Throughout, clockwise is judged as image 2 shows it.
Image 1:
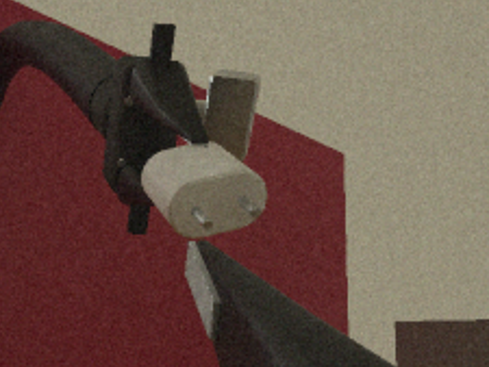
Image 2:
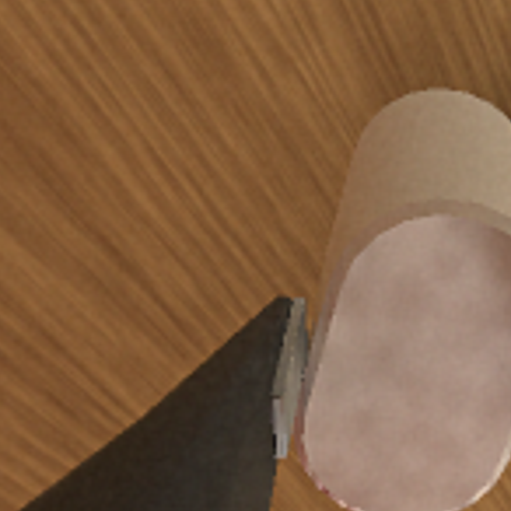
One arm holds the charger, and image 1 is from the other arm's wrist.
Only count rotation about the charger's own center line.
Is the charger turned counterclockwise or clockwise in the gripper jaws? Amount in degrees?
16° clockwise

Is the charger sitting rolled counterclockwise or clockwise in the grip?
clockwise
